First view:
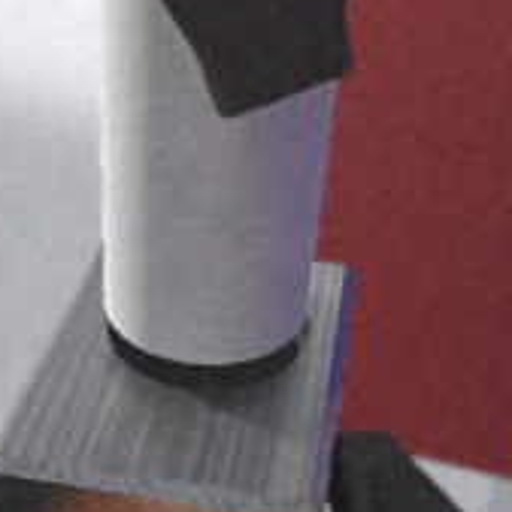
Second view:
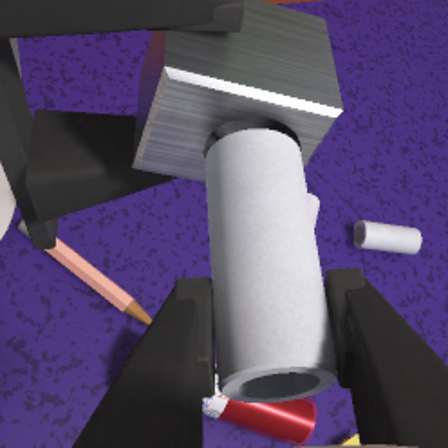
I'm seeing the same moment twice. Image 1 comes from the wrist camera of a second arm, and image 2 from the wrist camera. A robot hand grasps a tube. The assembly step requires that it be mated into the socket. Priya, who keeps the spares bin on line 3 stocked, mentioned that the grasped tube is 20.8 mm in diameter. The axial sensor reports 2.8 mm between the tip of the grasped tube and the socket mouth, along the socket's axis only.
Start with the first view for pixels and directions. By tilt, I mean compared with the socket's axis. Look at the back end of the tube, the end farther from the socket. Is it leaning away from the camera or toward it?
Away
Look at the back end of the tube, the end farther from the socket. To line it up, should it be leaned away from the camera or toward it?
Toward it
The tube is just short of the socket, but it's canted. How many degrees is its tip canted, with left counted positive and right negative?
+2°
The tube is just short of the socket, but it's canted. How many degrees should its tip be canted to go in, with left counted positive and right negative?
-2°
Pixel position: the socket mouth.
x=208, y=321
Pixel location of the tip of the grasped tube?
x=205, y=300
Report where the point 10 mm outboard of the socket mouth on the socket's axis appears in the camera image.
x=209, y=243
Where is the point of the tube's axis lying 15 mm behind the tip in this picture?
x=212, y=172
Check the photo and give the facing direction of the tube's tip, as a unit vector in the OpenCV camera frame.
[-0.03, 0.80, 0.59]
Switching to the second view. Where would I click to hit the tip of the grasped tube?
x=253, y=160
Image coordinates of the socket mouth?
x=252, y=151
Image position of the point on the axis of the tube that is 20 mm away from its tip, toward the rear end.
x=262, y=240
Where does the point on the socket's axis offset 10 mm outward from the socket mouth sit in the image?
x=254, y=187
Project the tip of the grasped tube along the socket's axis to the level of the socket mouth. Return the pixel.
x=252, y=150
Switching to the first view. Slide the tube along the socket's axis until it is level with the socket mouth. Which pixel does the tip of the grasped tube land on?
x=205, y=321
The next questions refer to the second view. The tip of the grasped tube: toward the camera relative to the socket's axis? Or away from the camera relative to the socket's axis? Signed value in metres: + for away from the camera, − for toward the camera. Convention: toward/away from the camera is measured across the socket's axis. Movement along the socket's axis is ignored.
0.000
